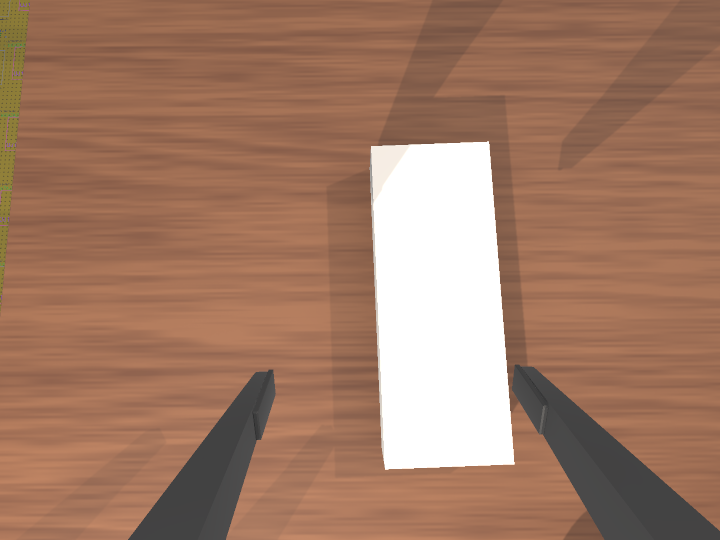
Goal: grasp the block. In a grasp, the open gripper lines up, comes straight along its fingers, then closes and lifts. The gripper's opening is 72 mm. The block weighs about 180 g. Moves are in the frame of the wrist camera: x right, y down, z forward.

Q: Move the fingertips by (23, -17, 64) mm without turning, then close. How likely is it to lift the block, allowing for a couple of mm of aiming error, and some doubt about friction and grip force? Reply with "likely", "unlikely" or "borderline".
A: likely
